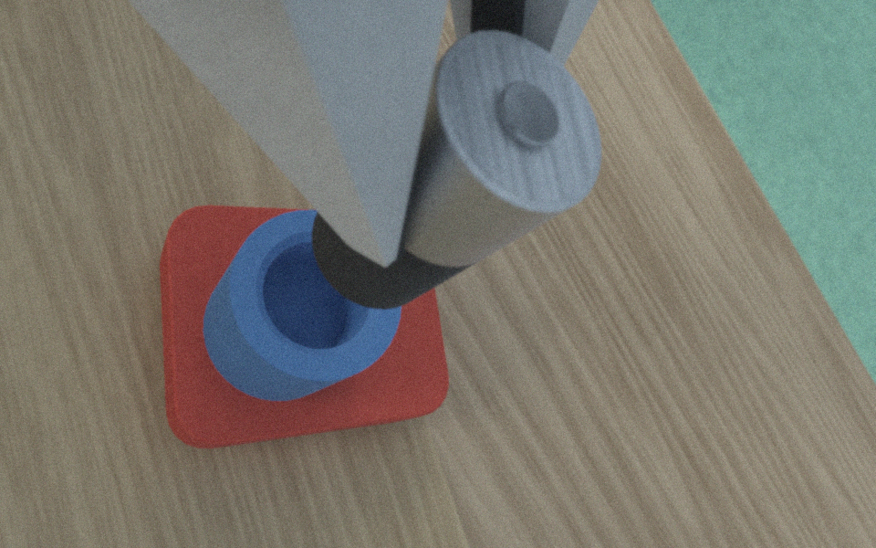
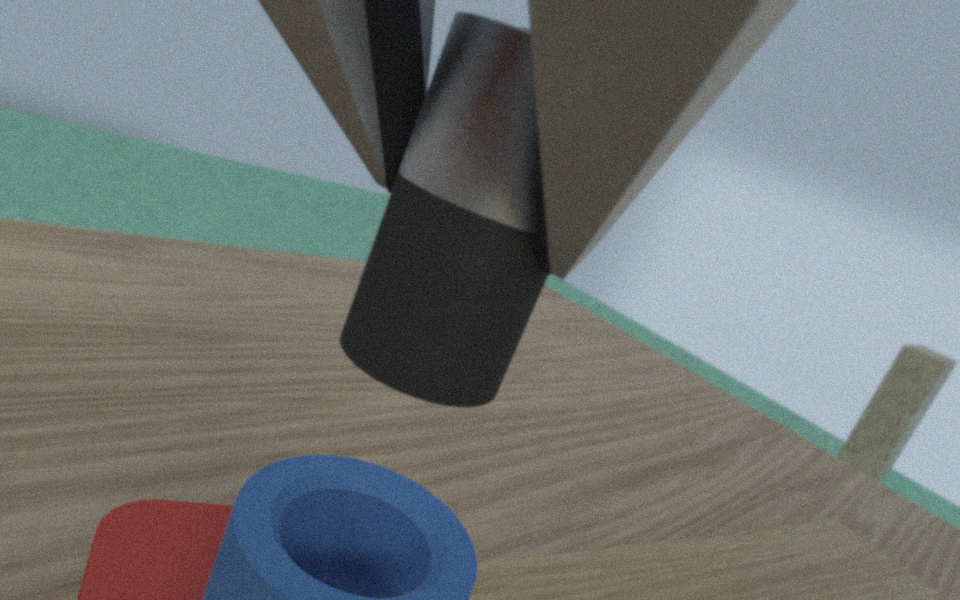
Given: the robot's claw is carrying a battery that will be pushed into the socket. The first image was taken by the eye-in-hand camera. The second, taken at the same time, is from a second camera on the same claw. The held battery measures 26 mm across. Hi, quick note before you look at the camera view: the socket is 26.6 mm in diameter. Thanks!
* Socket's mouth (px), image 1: (321, 292)
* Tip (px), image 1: (375, 245)
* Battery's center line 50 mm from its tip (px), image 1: (526, 116)
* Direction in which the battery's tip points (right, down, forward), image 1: [-0.47, 0.29, 0.83]
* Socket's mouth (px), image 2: (361, 528)
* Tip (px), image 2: (419, 364)
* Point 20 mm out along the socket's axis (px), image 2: (401, 427)
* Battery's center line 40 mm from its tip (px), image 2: (516, 118)
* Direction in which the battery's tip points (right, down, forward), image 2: [-0.37, 0.90, 0.25]
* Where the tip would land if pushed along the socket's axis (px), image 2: (355, 524)
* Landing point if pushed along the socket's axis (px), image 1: (324, 288)
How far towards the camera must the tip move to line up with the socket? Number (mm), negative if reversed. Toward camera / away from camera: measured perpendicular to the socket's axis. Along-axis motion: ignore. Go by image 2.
1
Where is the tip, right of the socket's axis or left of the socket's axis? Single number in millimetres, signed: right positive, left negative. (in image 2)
-1
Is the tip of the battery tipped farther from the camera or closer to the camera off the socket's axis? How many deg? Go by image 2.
0.0 degrees
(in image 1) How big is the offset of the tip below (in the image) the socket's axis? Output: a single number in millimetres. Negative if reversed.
-1
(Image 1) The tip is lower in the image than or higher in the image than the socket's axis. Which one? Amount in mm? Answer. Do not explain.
Higher, 1 mm
